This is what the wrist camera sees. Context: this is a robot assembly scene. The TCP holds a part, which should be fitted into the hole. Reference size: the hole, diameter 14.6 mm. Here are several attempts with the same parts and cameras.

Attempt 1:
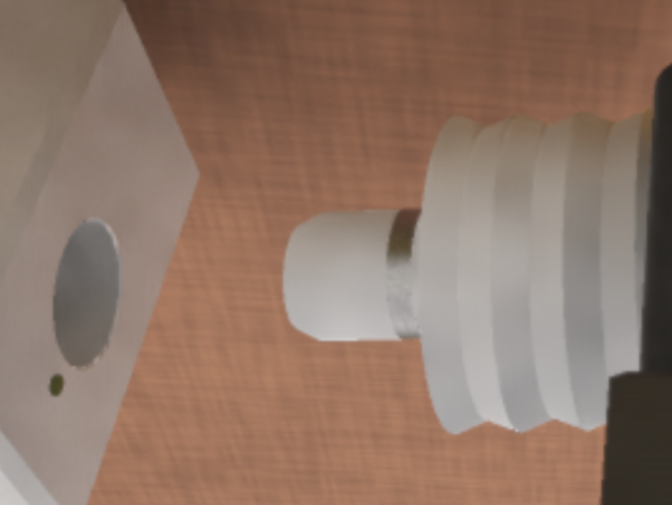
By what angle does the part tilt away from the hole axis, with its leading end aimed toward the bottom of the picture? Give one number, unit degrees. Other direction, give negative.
1.7
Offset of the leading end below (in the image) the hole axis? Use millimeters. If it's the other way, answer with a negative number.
-1.6

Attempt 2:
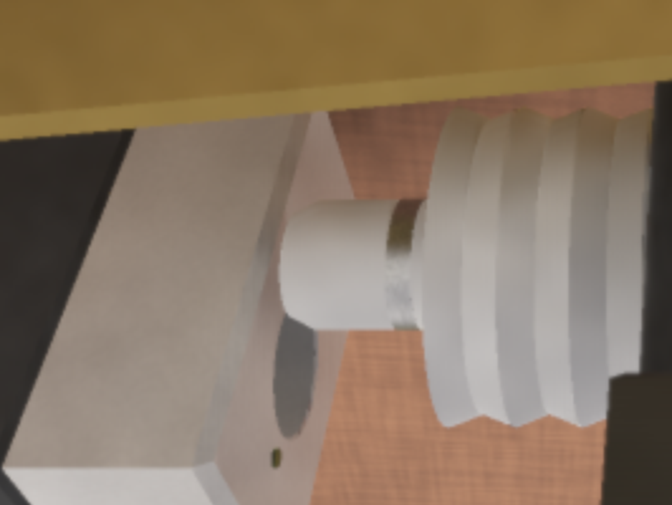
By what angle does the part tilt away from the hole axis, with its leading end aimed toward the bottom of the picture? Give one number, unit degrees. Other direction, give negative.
0.0
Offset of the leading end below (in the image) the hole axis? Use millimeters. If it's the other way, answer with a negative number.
-10.3

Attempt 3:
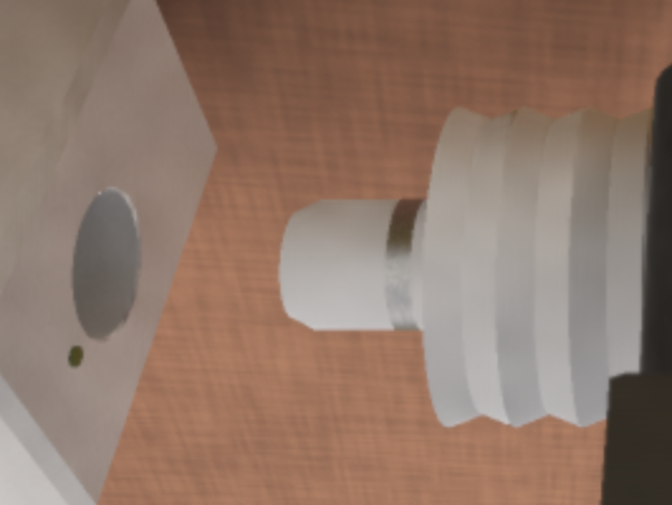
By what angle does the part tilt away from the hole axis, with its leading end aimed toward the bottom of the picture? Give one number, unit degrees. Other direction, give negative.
0.0
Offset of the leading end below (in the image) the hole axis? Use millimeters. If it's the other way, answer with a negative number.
0.0

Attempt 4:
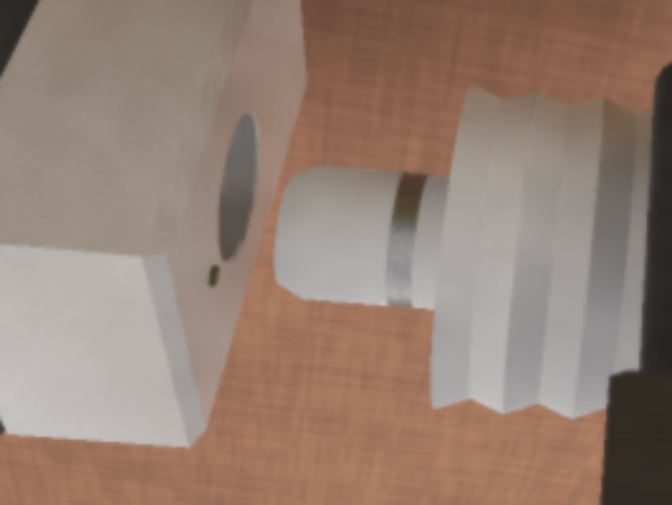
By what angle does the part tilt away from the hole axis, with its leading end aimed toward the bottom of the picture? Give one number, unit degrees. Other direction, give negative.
0.5
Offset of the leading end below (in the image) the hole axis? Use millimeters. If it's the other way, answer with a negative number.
3.6
